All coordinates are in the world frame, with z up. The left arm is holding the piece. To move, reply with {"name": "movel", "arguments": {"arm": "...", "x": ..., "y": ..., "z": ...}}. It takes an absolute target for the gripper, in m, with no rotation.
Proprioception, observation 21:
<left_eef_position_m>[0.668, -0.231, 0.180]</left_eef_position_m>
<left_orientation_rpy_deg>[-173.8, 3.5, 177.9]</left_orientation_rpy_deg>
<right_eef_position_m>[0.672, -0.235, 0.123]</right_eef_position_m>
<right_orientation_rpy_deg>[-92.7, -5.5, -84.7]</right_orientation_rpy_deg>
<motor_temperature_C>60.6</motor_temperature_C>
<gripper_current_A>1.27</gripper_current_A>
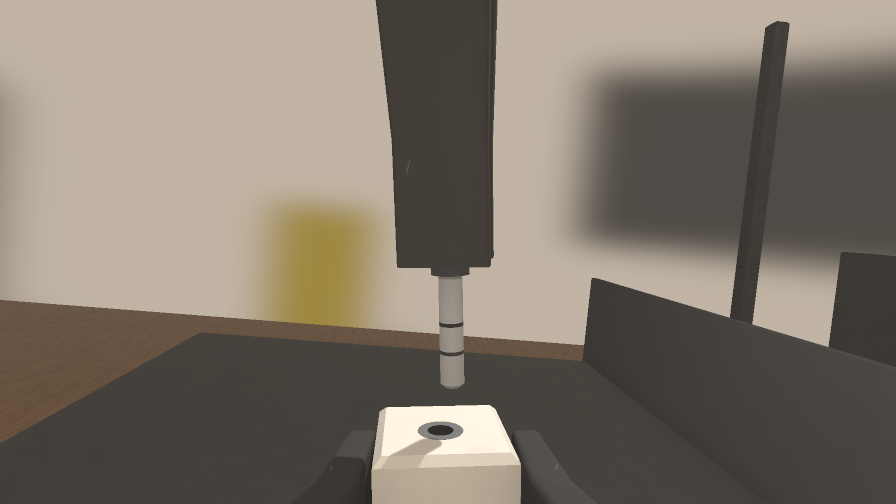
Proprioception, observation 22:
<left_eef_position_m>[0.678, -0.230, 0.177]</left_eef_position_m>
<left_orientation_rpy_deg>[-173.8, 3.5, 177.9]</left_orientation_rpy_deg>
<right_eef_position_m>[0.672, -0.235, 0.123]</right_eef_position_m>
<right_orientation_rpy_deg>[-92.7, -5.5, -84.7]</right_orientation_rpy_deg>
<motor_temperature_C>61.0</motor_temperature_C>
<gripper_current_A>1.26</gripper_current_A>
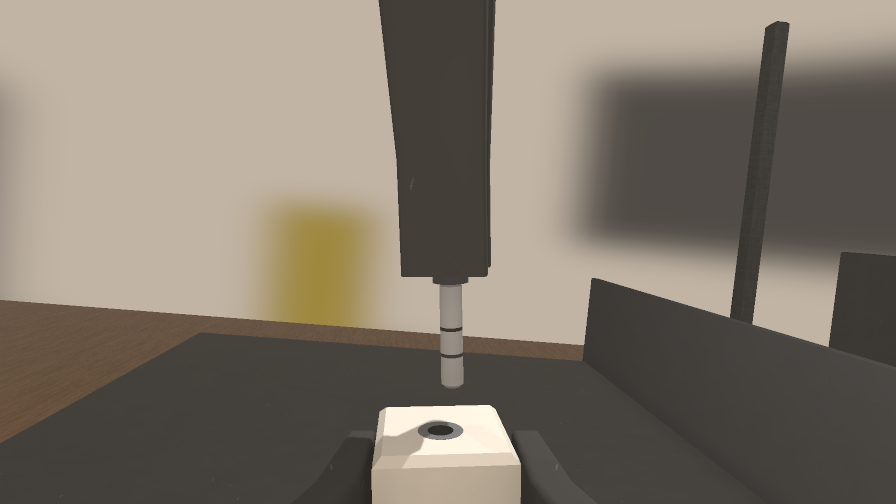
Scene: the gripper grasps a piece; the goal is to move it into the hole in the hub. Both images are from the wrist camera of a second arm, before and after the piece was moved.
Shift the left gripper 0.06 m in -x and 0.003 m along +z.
{"name": "movel", "arguments": {"arm": "left", "x": 0.618, "y": -0.230, "z": 0.180}}
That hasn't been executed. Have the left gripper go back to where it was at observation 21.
{"name": "movel", "arguments": {"arm": "left", "x": 0.668, "y": -0.231, "z": 0.180}}
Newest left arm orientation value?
[-173.8, 3.5, 177.9]
